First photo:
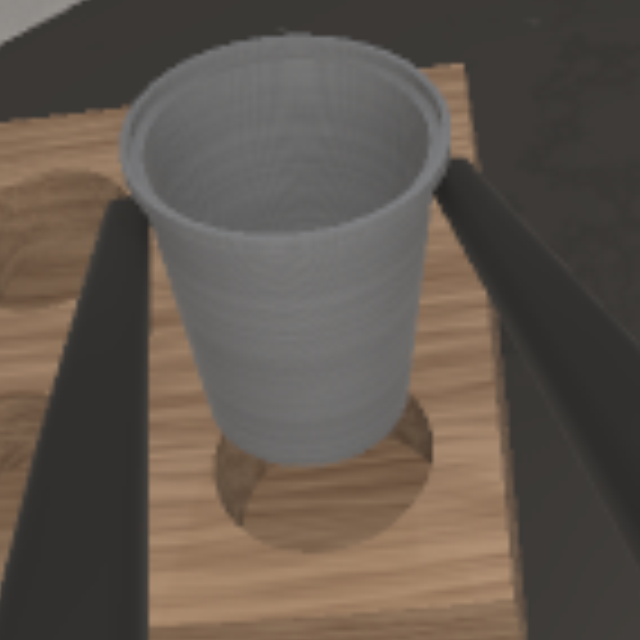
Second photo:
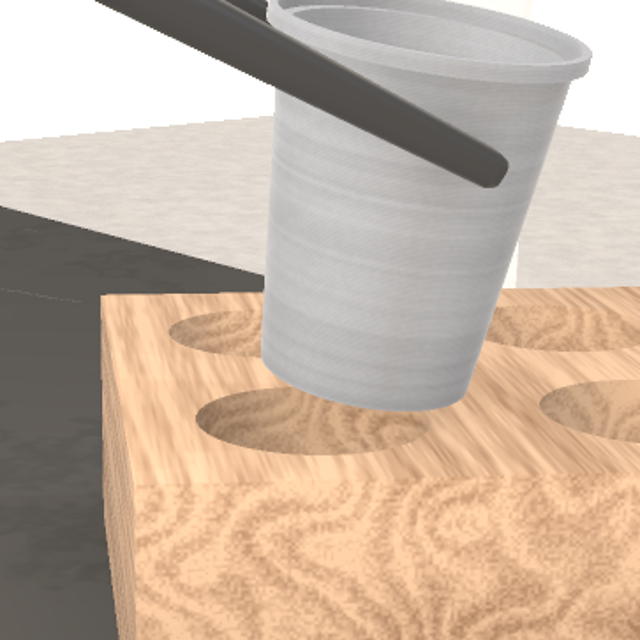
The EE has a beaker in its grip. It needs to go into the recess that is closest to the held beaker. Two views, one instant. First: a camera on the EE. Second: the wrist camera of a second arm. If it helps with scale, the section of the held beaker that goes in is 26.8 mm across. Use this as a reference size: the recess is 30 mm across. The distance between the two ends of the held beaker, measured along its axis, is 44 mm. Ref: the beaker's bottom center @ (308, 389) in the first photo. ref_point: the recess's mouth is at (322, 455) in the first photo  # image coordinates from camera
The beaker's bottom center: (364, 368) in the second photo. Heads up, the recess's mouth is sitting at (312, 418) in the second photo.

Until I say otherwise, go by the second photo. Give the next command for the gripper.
Tilt the beaker's upper end 8° to the left and 6° away from the viewer, pivoting on its bottom. Move the beaker 6 mm to the left and 2 mm toward the viewer. Then guide it straight in.
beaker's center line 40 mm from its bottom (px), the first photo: (286, 155)
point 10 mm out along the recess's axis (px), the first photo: (308, 414)
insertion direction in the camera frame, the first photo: [0.16, 0.77, 0.62]
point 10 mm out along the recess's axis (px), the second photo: (314, 343)
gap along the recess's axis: 6 mm
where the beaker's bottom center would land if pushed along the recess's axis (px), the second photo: (362, 416)
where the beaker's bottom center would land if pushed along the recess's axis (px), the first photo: (317, 415)

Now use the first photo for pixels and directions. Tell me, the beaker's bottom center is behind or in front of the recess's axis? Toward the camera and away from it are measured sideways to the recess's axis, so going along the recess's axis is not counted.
behind

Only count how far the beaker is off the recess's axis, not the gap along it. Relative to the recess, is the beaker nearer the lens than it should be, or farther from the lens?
Farther

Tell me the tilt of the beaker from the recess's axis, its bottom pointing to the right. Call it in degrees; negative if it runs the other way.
-9

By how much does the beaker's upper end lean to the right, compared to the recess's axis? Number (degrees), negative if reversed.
9
